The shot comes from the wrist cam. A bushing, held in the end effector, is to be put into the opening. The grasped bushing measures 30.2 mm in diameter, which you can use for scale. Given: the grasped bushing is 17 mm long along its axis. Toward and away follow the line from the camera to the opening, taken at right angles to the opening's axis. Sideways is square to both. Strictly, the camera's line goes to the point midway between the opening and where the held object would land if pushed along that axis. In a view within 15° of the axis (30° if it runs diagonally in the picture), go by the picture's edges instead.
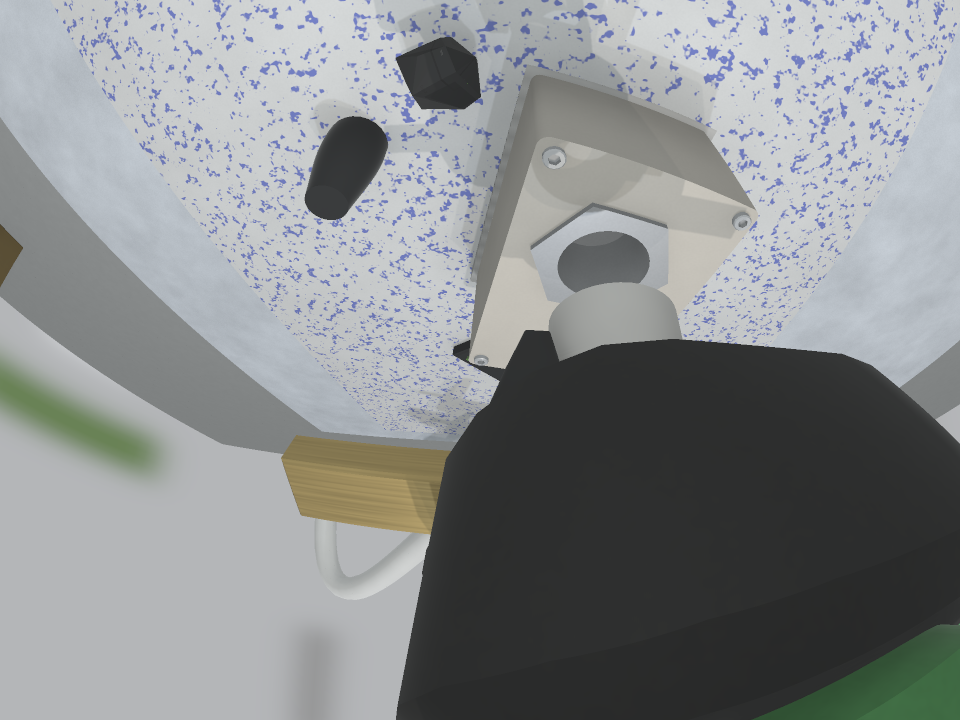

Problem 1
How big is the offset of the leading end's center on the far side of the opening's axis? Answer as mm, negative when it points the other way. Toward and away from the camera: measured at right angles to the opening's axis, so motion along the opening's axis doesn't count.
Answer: -20.8

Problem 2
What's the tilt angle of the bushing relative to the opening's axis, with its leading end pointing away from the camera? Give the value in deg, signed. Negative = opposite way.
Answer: -2

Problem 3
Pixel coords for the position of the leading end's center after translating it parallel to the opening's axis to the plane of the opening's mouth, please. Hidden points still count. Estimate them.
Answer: [594, 218]

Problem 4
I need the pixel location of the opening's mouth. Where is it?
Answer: [604, 266]

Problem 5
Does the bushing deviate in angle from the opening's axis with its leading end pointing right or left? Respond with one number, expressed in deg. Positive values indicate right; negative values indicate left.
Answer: 1

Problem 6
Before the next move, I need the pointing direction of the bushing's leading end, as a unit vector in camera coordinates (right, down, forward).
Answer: [0.07, -0.87, 0.49]

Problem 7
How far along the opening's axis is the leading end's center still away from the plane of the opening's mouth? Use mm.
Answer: 39.0 mm
